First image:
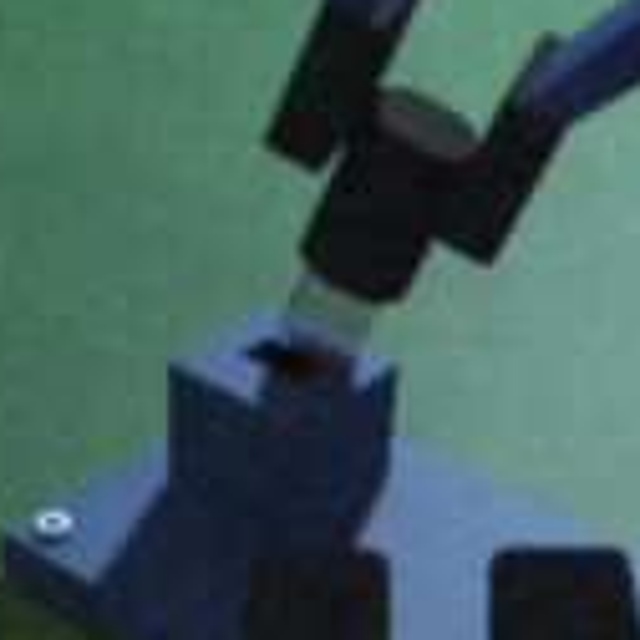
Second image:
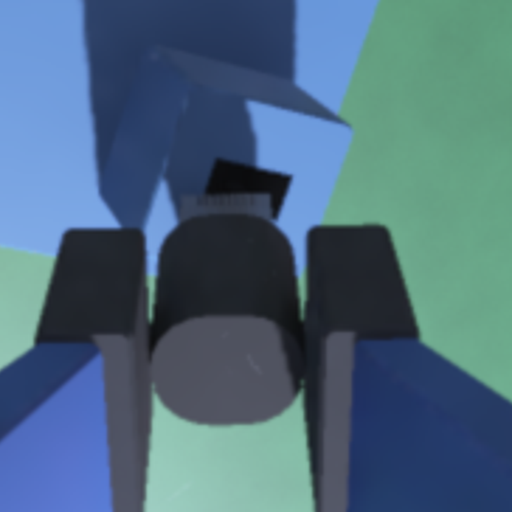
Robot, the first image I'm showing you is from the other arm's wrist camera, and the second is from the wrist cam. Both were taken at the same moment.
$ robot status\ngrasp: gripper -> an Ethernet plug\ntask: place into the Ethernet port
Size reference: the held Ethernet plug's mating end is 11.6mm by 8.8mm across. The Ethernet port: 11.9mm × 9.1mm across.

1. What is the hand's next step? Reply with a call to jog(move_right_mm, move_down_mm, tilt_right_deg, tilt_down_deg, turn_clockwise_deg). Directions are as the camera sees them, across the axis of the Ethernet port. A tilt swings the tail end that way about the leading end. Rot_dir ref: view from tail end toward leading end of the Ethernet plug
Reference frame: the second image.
jog(3.8, -2.6, 19, 0, 20)
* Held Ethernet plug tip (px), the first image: (315, 345)
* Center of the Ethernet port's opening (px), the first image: (284, 360)
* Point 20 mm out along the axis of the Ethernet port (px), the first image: (290, 241)
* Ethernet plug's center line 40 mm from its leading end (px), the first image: (420, 131)
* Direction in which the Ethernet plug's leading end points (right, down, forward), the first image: [-0.39, 0.68, 0.62]
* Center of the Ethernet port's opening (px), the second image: (247, 190)
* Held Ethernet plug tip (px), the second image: (225, 217)
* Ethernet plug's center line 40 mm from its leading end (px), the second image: (227, 364)
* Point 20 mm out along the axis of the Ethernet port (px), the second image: (304, 248)
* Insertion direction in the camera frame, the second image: [-0.33, -0.36, 0.87]
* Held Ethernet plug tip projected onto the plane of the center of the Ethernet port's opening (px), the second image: (220, 211)
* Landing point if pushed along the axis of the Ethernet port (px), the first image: (315, 357)
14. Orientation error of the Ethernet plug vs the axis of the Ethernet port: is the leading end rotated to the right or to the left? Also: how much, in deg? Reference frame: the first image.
Left, 18°
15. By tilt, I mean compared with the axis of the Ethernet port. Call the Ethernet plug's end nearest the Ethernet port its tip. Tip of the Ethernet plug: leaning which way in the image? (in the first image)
Left
